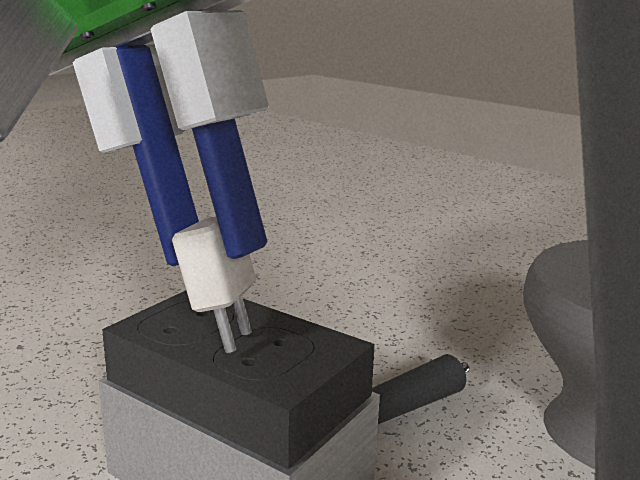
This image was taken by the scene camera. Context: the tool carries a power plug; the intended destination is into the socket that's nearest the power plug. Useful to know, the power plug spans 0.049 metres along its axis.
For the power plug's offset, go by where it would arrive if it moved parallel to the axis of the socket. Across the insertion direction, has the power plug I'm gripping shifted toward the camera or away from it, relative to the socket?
It has shifted away from the camera.

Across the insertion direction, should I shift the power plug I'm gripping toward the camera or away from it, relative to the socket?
I should shift it toward the camera.

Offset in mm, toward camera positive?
-2.6 mm

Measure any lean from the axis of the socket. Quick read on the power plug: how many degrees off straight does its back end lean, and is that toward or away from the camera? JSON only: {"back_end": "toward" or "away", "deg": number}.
{"back_end": "away", "deg": 12}

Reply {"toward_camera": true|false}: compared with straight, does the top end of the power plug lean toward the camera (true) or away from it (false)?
{"toward_camera": false}

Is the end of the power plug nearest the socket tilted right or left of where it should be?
right

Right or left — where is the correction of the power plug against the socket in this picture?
Right
